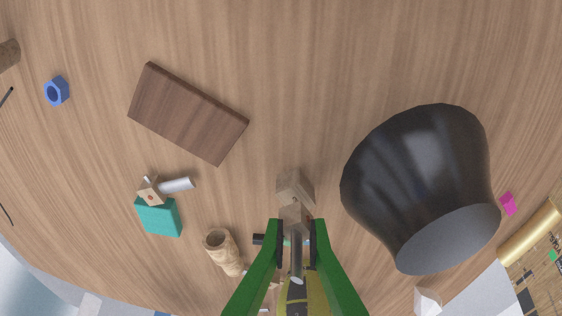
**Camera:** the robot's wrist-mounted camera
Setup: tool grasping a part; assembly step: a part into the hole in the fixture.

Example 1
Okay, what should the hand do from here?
Shift the part 2.7 mm away from the camera. Then slide it straight in.
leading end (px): (296, 200)
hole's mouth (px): (295, 200)
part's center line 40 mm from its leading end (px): (296, 267)
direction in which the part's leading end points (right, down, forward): [0.03, -0.61, 0.79]
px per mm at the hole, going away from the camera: 1.3
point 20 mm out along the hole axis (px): (296, 230)
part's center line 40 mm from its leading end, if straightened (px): (296, 267)
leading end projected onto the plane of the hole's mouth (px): (296, 197)
